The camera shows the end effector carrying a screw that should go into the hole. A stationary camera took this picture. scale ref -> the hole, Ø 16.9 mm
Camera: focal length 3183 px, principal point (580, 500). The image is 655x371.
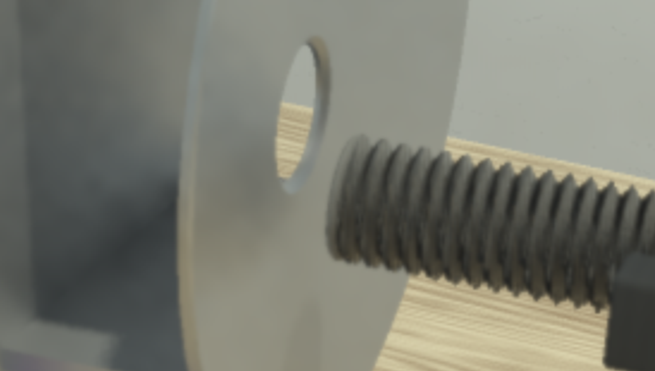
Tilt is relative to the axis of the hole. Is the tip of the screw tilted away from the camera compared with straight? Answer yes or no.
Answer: no

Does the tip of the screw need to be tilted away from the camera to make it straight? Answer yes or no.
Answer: yes

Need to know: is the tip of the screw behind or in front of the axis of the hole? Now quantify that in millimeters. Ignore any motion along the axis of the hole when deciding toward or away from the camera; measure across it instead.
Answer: behind, 4 mm

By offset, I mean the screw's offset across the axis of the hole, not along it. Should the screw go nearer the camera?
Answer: Yes

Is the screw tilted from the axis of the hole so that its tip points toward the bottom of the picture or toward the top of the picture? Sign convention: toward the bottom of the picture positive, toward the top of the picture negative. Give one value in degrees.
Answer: 0

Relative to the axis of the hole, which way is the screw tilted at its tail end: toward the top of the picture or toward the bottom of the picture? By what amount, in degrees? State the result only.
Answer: 0 degrees
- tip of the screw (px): (343, 197)
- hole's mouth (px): (304, 114)
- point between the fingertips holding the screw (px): (646, 258)
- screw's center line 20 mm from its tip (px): (504, 228)
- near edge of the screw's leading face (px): (329, 195)
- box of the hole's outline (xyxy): [279, 44, 327, 184]
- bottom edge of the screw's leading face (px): (333, 256)
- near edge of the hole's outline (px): (282, 109)
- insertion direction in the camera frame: [-0.96, -0.20, 0.20]
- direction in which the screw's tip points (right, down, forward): [-0.97, -0.20, 0.15]
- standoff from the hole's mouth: 6 mm
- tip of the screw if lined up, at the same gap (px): (348, 122)
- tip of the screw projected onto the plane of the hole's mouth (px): (300, 189)
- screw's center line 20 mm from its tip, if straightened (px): (502, 227)
